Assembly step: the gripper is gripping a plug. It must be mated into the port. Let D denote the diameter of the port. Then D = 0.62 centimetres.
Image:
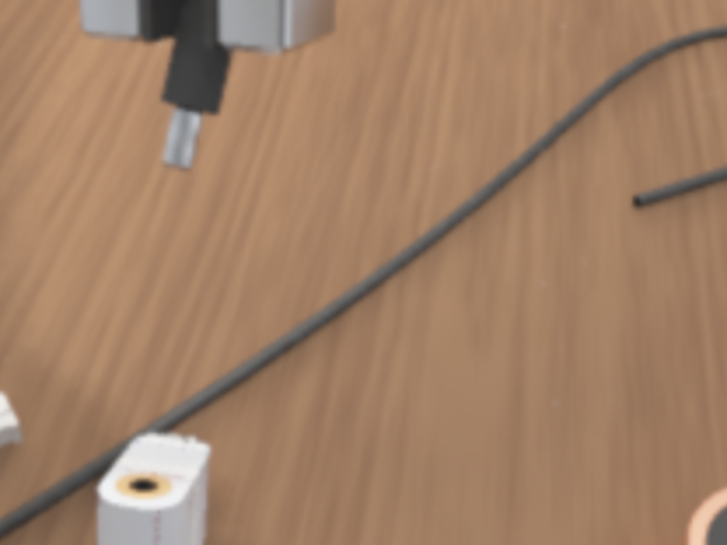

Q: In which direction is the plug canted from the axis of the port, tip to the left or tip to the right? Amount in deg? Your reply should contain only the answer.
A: left, 10°
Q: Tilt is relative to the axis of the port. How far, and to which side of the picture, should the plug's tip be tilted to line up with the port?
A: 10° to the right
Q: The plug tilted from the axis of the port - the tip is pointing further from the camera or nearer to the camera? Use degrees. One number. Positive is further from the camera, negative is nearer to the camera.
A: -11
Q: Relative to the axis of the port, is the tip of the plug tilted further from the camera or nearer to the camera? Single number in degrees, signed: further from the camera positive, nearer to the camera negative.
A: -11
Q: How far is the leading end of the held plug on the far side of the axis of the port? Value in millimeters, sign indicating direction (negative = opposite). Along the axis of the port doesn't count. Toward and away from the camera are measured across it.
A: -1.7
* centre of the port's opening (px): (143, 485)
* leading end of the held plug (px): (175, 169)
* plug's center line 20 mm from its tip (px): (201, 57)
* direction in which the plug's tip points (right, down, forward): [-0.24, 0.96, 0.16]
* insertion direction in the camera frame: [-0.08, 0.93, 0.36]
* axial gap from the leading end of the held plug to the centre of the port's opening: 64.3 mm
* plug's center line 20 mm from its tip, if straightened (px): (181, 53)
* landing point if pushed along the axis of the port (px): (161, 490)
